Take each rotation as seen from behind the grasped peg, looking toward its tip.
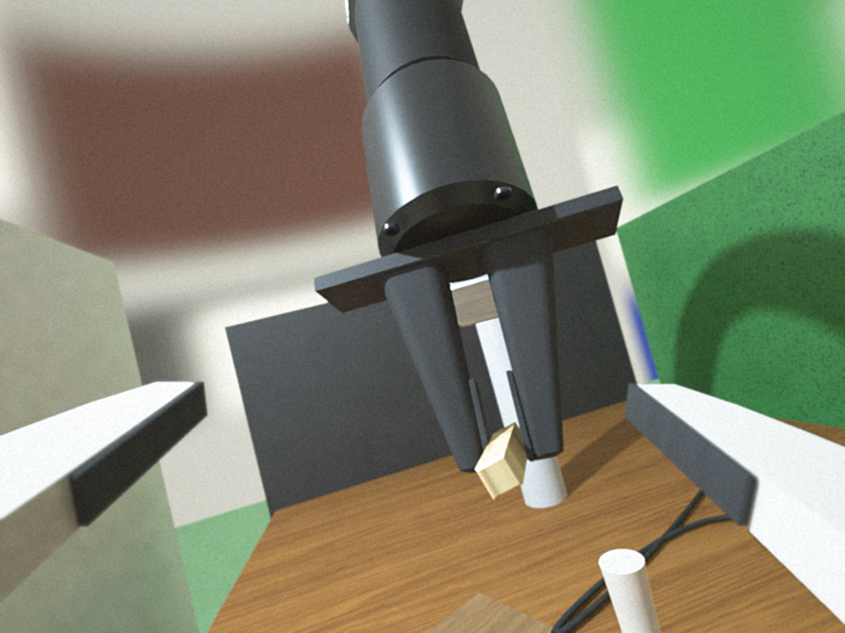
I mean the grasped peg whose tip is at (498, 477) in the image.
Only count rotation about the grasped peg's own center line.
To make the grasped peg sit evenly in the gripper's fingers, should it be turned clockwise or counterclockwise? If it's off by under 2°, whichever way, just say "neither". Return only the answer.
Counterclockwise
